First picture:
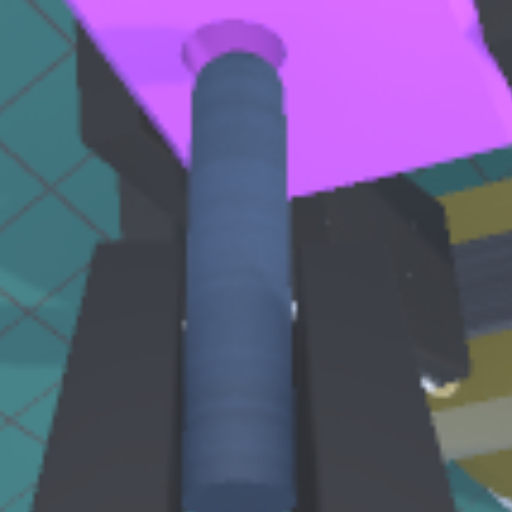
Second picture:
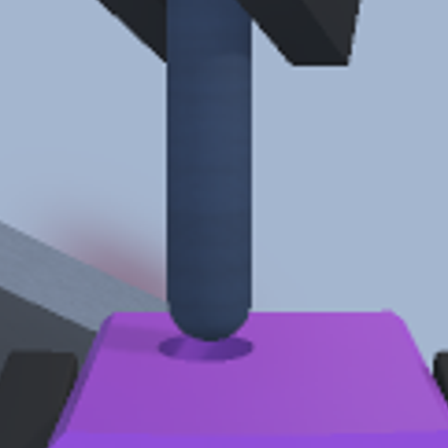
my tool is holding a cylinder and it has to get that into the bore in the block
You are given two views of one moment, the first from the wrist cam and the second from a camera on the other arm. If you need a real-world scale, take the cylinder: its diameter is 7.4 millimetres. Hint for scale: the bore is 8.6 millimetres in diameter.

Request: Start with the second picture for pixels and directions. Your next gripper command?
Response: It's lined up and straight, so slide it straight in.
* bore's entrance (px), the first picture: (233, 54)
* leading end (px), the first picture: (238, 62)
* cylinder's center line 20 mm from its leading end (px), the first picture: (238, 272)
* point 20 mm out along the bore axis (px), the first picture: (233, 263)
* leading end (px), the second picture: (209, 339)
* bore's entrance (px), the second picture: (205, 347)
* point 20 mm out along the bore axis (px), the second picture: (204, 127)
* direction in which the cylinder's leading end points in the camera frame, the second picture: [0.00, 1.00, -0.05]
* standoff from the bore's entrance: 1 mm
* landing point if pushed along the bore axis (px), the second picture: (209, 347)
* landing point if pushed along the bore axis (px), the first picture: (238, 54)
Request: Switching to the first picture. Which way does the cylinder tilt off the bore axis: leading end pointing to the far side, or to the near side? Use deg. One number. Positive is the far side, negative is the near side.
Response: 0
